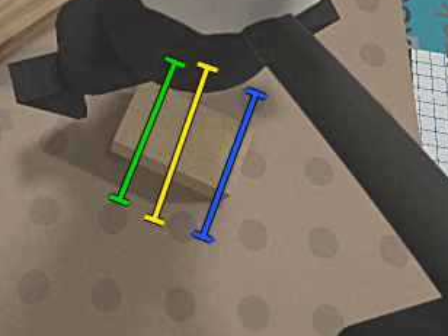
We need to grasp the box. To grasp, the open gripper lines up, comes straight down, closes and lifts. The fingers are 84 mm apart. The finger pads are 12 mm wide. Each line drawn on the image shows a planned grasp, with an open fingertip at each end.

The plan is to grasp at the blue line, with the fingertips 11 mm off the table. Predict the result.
It's held firmly, and lifts cleanly.
